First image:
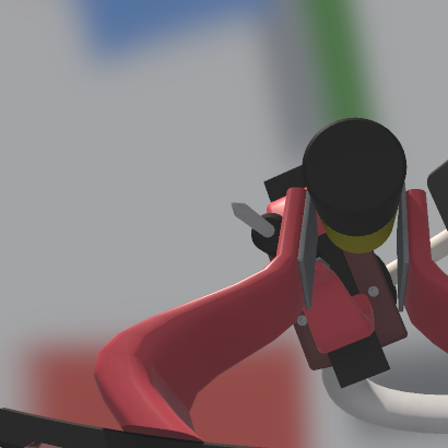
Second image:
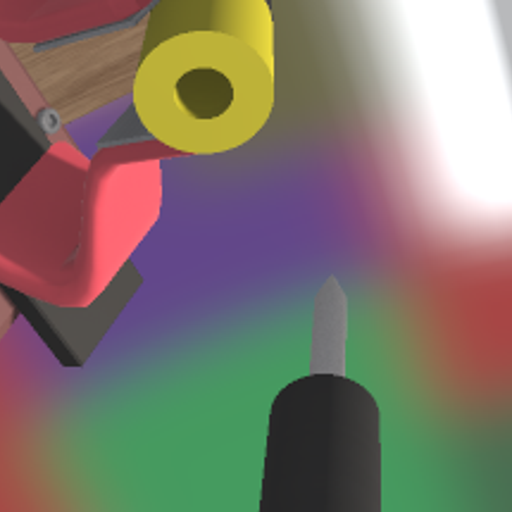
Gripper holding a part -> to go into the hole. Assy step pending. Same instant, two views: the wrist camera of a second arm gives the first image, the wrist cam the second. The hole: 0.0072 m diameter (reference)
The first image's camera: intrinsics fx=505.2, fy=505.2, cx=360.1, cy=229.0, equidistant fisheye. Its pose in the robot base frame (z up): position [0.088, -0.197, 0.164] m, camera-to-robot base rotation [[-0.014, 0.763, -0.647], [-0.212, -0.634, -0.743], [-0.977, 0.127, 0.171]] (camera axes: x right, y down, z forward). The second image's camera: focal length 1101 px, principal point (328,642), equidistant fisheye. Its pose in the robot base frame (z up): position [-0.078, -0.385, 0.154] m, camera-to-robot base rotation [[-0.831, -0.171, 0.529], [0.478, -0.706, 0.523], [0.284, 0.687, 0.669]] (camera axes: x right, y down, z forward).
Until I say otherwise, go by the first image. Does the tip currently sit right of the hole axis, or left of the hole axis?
left

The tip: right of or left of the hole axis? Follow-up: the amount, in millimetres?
left, 31.2 mm

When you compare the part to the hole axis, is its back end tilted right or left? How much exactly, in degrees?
right, 6.4°

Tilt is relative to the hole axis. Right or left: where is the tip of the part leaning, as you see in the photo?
left

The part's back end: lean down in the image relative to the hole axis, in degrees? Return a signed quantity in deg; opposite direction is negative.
+2.3

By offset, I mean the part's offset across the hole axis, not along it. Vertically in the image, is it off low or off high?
High

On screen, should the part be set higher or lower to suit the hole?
lower

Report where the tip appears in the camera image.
(232,203)

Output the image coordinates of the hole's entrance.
(358,218)

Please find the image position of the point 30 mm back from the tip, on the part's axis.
(268,230)

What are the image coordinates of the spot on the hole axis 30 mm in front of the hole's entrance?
(360,239)

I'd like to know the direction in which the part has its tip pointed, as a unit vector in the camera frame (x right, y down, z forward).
[-0.13, -0.23, -0.97]

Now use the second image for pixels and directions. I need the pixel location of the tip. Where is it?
(331,277)

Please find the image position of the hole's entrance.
(203,93)

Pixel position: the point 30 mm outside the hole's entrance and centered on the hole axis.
(192,222)

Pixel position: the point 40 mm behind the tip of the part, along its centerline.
(322,466)

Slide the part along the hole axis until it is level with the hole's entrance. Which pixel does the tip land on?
(331,271)

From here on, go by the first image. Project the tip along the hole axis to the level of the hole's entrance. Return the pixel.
(231,202)
